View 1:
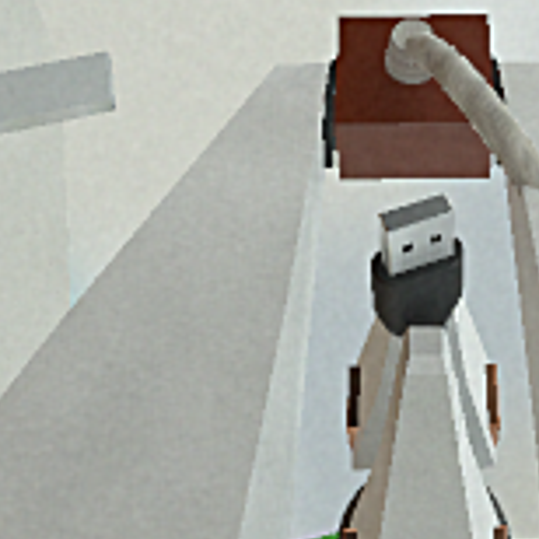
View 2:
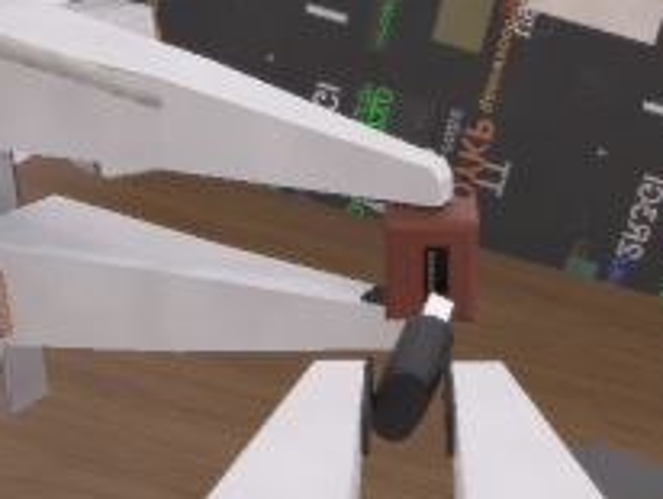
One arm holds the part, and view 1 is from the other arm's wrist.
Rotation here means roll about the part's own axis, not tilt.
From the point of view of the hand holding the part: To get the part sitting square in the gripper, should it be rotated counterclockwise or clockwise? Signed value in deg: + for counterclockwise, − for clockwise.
21
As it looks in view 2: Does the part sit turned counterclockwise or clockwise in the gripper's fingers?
Clockwise
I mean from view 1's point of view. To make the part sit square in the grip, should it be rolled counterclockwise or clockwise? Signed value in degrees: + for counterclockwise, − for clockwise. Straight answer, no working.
-21
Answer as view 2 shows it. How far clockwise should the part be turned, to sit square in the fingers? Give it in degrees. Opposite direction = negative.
-21
